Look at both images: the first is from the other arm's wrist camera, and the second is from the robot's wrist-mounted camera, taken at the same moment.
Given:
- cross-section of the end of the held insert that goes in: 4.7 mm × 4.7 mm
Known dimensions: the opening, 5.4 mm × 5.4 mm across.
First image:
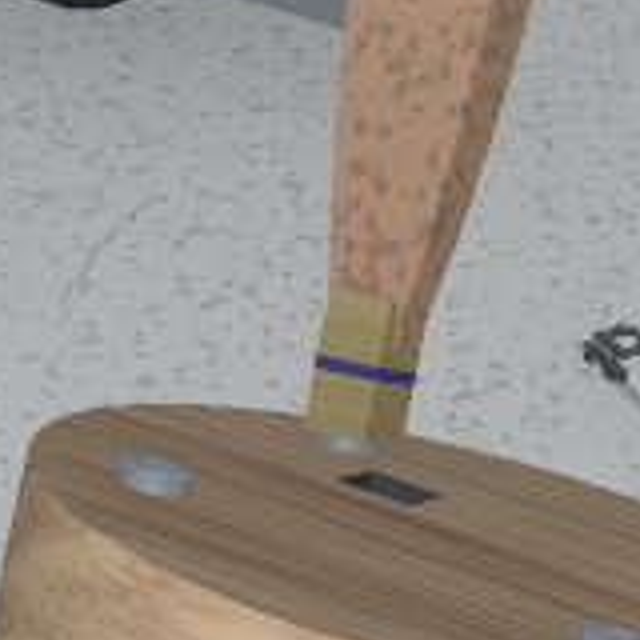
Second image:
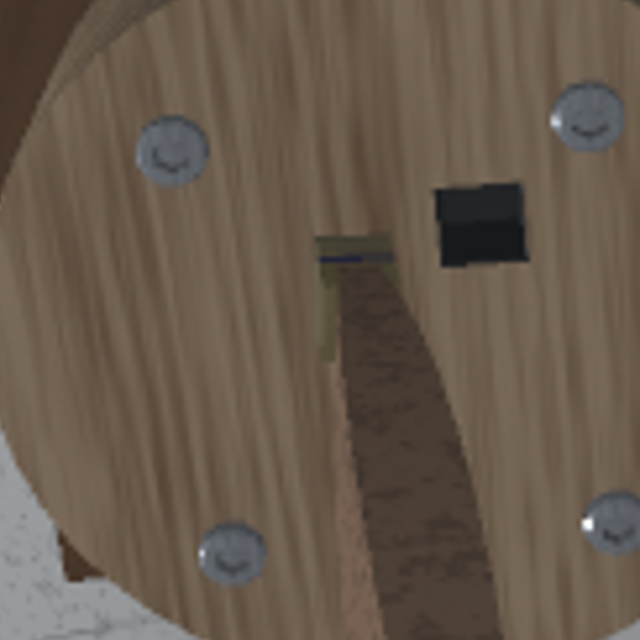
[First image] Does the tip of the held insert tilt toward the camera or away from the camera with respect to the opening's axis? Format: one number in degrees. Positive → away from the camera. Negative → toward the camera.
-8.6
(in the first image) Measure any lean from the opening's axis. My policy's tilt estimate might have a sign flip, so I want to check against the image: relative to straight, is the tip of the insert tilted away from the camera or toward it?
The tip is tilted toward the camera.
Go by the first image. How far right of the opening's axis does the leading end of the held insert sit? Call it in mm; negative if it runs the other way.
-3.2
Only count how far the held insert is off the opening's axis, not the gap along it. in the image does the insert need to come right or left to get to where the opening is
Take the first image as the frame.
right
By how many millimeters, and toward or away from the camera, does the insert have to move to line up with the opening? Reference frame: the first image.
7.7 mm away from the camera.
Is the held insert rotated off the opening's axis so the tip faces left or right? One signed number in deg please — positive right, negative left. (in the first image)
2.7
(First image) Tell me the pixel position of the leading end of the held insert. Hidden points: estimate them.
[352, 436]
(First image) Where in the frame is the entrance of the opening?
[390, 488]
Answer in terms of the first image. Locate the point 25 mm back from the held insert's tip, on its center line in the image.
[427, 55]
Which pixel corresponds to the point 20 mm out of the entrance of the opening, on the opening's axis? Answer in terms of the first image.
[461, 203]
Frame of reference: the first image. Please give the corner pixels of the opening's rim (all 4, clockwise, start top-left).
[338, 479], [372, 471], [441, 496], [408, 505]
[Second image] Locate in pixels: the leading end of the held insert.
[351, 268]
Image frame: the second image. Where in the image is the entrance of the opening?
[481, 225]
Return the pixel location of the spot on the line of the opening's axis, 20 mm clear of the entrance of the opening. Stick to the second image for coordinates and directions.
[487, 384]
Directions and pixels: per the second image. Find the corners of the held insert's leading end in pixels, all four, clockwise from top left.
[314, 234], [389, 233], [387, 302], [313, 304]
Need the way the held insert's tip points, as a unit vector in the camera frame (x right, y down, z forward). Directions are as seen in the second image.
[-0.13, -0.26, 0.96]
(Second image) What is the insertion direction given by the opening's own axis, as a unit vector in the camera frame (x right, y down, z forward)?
[-0.02, -0.37, 0.93]
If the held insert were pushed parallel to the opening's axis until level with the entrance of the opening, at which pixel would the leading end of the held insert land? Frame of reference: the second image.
[353, 236]
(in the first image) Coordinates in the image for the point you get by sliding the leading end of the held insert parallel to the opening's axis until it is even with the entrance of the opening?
[336, 502]
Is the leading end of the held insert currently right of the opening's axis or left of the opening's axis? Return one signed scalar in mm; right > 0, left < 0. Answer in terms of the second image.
-8.3
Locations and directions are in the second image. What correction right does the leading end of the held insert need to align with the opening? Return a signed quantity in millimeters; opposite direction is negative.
8.3
